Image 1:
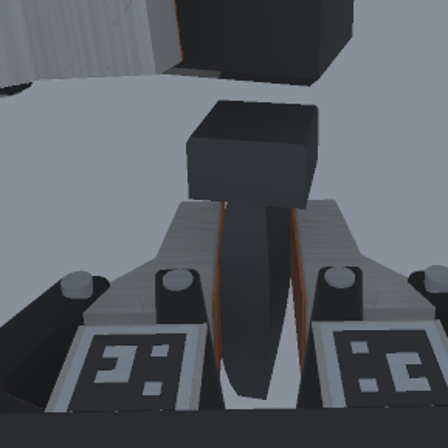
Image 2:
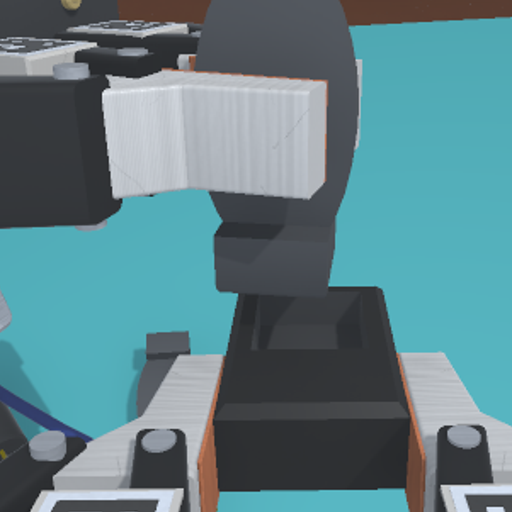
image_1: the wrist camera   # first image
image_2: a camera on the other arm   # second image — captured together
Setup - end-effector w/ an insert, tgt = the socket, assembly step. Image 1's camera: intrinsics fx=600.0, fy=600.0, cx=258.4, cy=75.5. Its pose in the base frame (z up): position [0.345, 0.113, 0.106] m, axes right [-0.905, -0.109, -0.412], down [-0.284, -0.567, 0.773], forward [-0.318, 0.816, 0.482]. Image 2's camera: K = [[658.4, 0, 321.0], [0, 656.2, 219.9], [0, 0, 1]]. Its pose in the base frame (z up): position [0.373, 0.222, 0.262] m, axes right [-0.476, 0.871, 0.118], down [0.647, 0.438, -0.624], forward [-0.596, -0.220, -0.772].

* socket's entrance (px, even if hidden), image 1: (257,59)
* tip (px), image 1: (256,120)
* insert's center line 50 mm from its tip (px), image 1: (260,359)
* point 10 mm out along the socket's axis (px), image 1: (257,113)
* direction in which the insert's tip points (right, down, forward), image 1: [-0.01, -0.96, -0.29]
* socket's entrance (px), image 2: (309,318)
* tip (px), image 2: (279,271)
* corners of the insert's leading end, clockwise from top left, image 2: (241,248), (332,253), (323,298), (219,292)
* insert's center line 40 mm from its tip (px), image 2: (277,51)
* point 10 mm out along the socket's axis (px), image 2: (309,271)
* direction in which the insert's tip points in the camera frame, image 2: [-0.02, 0.92, 0.39]
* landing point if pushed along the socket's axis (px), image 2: (280,313)
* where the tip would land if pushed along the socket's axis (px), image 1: (256,68)
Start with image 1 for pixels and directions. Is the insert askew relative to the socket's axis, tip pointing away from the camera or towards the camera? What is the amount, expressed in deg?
towards, 0.9°
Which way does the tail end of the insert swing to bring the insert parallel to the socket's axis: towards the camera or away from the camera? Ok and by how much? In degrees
towards, 0.9°
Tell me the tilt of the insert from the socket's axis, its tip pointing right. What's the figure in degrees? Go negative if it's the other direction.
-0.3
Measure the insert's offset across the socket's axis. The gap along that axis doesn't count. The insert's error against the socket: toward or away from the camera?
Toward
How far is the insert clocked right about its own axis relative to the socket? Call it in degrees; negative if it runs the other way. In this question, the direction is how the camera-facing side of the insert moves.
6.5
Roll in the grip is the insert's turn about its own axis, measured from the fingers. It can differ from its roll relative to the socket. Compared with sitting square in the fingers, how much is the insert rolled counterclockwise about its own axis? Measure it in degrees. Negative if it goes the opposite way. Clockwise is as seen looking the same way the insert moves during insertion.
11.7
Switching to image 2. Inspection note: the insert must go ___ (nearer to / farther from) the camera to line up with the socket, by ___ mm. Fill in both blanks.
Nearer to, 1.9 mm
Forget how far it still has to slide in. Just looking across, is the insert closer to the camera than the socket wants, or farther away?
farther away
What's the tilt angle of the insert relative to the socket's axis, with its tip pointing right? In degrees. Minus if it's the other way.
-1.0
